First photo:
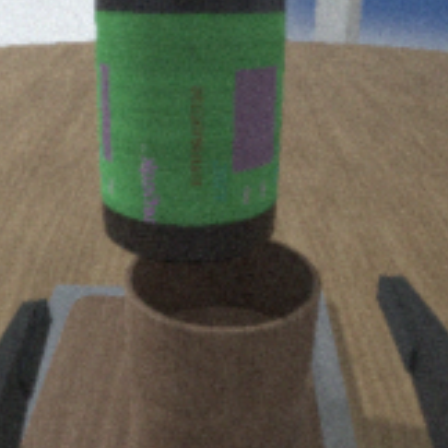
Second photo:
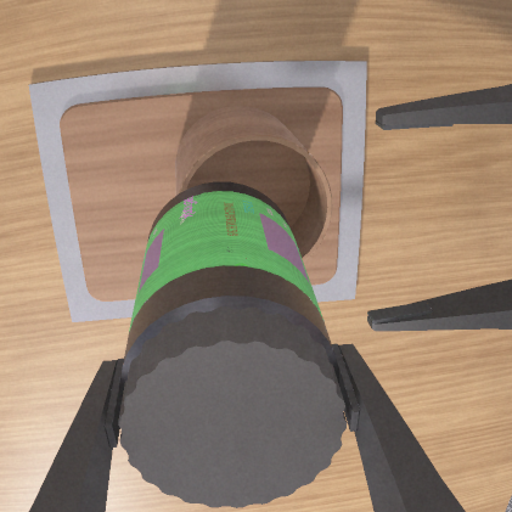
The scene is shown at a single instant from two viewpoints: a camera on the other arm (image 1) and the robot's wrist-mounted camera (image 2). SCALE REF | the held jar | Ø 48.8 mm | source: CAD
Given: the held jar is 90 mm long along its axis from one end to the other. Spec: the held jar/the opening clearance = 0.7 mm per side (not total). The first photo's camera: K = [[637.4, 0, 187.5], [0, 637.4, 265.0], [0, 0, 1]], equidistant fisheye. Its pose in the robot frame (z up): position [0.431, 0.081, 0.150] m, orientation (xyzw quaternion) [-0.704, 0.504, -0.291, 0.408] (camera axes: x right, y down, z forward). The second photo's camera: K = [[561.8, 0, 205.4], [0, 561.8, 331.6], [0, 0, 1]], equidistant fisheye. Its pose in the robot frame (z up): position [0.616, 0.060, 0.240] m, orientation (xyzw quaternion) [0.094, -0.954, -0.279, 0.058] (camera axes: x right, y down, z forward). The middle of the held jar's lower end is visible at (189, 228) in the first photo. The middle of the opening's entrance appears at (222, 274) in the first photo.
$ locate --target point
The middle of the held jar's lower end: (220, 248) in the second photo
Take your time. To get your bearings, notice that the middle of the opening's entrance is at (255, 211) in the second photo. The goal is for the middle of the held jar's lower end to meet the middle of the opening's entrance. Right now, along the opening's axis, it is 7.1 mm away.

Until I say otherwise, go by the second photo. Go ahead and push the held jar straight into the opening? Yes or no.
No. Tilt the held jar's back end 3 deg to the right, pivoting on its leading end. Shift the held jar 15 mm to the right and 7 mm nearer to the camera. Then push it straight in.
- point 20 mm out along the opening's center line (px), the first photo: (224, 207)
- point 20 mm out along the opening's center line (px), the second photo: (264, 234)
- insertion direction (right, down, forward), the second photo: [-0.06, -0.54, 0.84]
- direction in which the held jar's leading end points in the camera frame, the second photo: [-0.01, -0.54, 0.84]
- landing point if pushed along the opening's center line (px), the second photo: (218, 240)
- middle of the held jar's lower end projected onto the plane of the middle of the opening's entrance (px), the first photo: (189, 250)
